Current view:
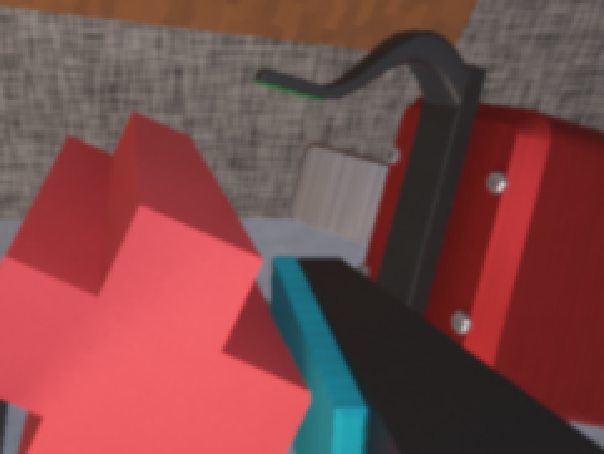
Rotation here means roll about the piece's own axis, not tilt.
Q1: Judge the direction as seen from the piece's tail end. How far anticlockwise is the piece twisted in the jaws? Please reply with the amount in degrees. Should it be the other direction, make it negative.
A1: -24
